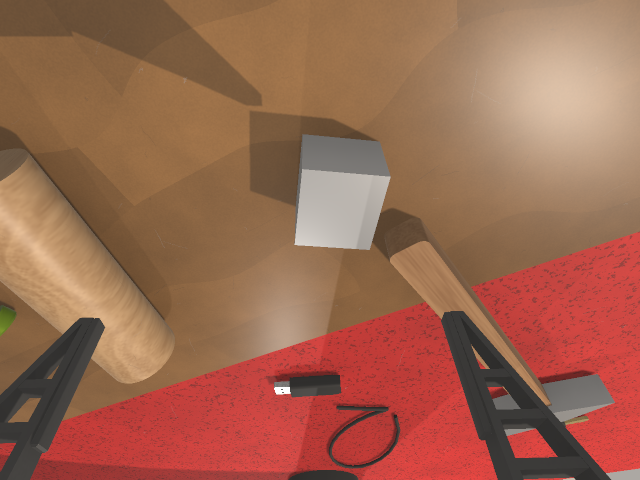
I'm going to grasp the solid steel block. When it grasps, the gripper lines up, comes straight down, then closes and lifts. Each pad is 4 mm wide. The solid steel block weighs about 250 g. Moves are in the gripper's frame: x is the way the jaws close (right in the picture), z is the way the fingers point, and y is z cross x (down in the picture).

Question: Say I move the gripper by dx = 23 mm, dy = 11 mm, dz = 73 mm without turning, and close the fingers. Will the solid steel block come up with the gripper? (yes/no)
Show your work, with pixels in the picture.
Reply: Open fingertips: (231, 197) and (441, 195)
Their height above the table: 6 mm
Way in: clear.
The fingers overlap it by 21 mm from their tips.
Width at the pads: 32 mm
Once gripped, the pads press on it about 5° from head-on.
Weight: about 250 g
Center of mass: (336, 193), 7 mm horizontally from the middle of where it's gripped
The pads can hold that.
Answer: yes

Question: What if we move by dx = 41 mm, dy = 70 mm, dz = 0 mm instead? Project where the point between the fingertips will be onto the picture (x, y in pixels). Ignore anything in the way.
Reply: (388, 418)

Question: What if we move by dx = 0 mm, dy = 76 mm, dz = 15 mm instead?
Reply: (288, 393)

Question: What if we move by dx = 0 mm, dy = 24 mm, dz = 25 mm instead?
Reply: (283, 302)

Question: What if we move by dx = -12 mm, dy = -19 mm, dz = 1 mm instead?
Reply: (222, 270)
